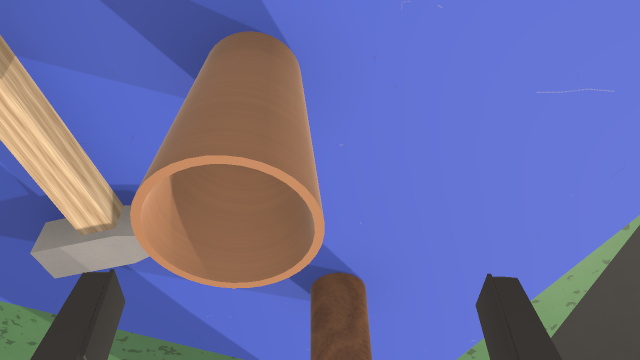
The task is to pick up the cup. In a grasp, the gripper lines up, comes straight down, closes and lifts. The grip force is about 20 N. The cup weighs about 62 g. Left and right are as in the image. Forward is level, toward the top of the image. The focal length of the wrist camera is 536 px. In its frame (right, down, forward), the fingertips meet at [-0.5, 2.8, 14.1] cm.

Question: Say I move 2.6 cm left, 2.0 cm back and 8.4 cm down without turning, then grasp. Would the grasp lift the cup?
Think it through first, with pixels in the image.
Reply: Open fingertips: [123, 148] and [359, 152]
Their height above the table: 6.5 cm
Way in: clear.
The fingers overlap it by 4.0 cm from their tips.
Width at the pads: 6.5 cm
Once gripped, the pads press on it head-on.
Weight: about 62 g
Center of mass: [243, 137], 0.4 cm horizontally from the middle of where it's gripped
The pads can hold that.
Answer: Yes.

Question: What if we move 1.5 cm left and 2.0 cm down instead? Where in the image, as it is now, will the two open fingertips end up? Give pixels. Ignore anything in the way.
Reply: [88, 228] and [414, 233]

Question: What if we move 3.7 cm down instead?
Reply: [152, 188] and [453, 193]

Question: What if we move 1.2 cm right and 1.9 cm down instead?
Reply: [178, 232] and [505, 236]

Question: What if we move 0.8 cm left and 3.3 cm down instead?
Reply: [121, 198] and [429, 203]

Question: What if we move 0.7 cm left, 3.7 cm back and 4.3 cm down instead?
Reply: [158, 252] and [414, 255]

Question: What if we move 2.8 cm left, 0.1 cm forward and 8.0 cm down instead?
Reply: [100, 109] and [356, 115]

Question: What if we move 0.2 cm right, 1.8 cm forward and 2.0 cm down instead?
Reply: [132, 182] and [484, 188]
